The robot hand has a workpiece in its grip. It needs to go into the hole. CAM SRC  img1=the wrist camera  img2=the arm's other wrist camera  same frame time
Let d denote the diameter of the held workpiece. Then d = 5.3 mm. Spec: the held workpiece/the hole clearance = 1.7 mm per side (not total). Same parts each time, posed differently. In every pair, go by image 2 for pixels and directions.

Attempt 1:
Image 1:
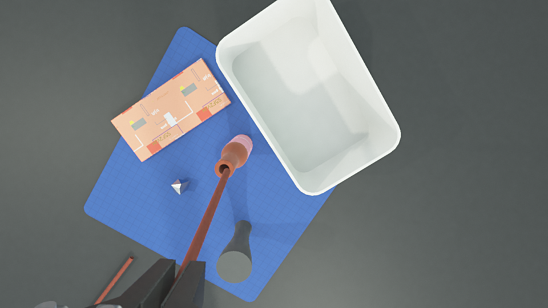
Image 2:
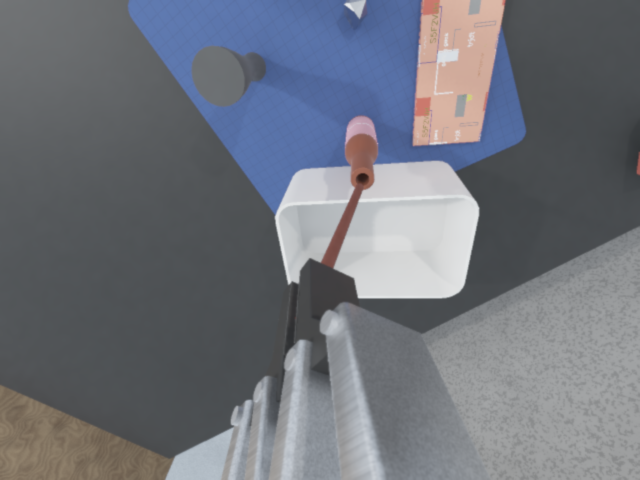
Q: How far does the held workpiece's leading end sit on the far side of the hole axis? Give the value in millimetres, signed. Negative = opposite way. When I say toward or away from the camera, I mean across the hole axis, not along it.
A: 2.8

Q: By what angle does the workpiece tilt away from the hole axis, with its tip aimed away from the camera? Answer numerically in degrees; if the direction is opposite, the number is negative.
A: 5.8
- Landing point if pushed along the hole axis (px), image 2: [359, 183]
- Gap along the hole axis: 5.8 mm

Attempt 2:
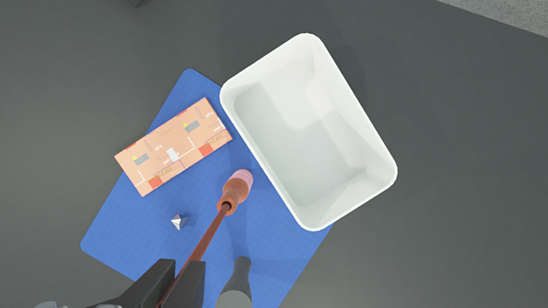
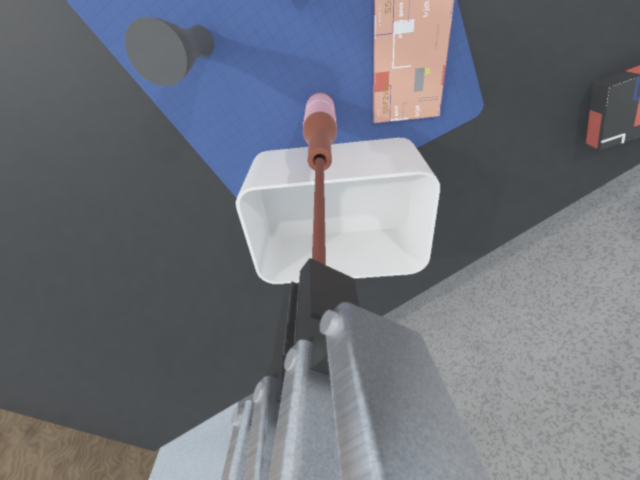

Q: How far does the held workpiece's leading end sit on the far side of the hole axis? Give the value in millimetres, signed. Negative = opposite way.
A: 0.0

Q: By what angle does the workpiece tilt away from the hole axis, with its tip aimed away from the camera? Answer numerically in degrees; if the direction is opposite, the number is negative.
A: 0.0
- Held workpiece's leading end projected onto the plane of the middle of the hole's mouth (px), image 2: [319, 160]
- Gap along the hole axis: 2.4 mm

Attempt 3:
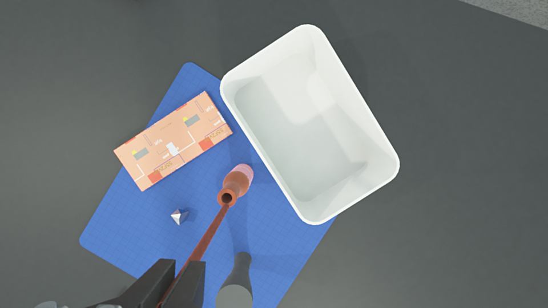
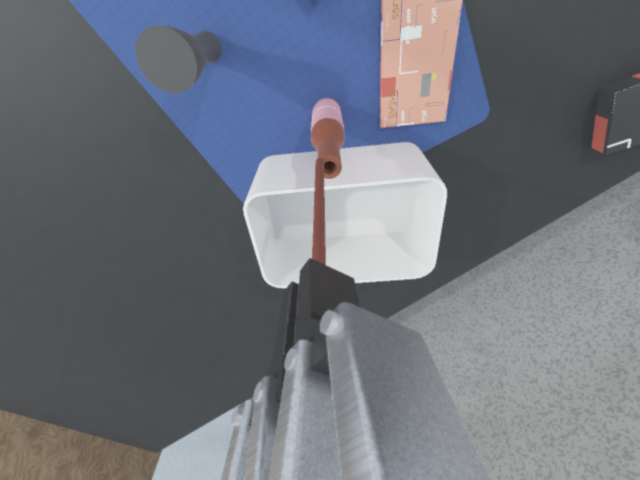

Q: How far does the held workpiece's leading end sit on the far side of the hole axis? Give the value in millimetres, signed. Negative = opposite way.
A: -4.1

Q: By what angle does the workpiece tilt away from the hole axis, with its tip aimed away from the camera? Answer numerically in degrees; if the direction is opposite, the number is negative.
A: 0.0
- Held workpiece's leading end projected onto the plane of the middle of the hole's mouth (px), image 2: [319, 161]
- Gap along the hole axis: 0.1 mm
